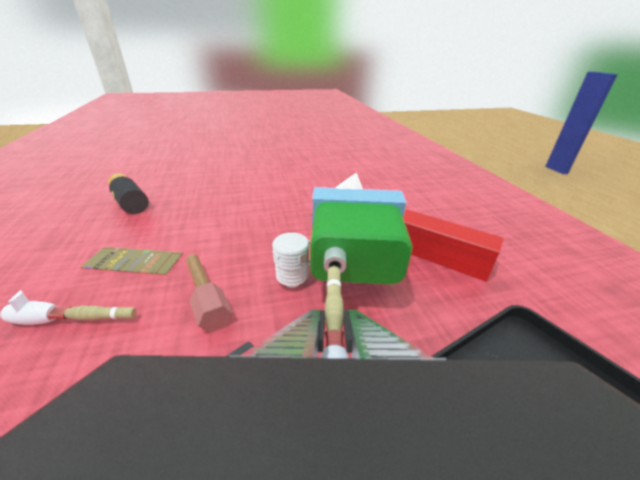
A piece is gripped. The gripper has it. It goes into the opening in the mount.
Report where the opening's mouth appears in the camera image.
[335, 265]
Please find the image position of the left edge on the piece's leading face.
[327, 270]
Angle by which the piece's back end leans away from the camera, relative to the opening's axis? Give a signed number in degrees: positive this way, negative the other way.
1.8
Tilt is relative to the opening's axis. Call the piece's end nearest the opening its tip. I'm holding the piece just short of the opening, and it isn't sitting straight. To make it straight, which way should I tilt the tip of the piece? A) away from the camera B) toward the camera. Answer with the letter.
A
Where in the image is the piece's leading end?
[333, 270]
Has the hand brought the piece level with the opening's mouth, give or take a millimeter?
no
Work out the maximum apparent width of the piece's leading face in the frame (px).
12 px
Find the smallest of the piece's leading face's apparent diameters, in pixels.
9 px
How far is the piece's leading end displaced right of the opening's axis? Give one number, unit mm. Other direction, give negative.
-0.6
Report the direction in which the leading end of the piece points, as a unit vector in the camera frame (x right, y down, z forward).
[0.03, -0.59, 0.81]
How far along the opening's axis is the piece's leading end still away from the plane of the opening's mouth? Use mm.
7.2 mm
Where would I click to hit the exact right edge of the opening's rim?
[341, 265]
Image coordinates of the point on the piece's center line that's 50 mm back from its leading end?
[334, 342]
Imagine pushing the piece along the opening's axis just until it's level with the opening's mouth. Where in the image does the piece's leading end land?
[334, 263]
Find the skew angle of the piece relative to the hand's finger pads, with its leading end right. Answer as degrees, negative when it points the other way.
0.0
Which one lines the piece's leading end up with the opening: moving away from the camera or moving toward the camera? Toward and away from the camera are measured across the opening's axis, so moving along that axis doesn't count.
away
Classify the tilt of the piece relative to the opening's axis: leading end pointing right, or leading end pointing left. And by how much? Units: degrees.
left, 1.3°
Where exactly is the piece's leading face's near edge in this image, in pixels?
[334, 266]
